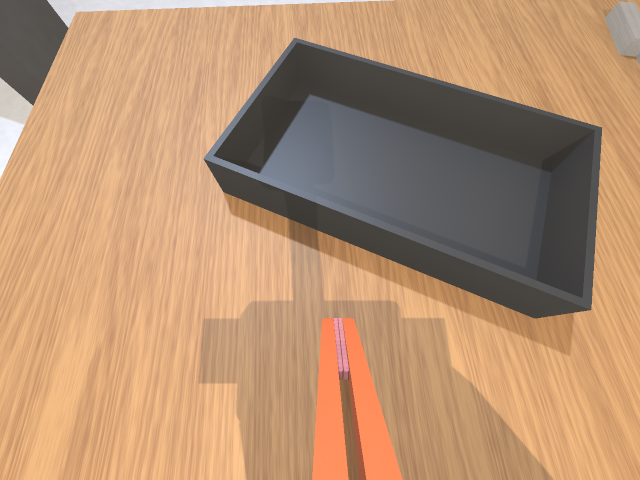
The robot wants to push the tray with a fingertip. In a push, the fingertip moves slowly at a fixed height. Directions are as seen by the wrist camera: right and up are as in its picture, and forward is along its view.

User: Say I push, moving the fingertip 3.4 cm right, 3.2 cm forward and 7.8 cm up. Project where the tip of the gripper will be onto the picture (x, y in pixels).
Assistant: (387, 187)

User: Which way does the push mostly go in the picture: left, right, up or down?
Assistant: up

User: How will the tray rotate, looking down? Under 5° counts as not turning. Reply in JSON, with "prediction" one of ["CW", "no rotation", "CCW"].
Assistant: {"prediction": "no rotation"}

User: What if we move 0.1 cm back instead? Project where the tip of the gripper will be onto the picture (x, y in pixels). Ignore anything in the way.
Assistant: (337, 322)

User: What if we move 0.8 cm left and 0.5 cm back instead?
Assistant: (323, 324)
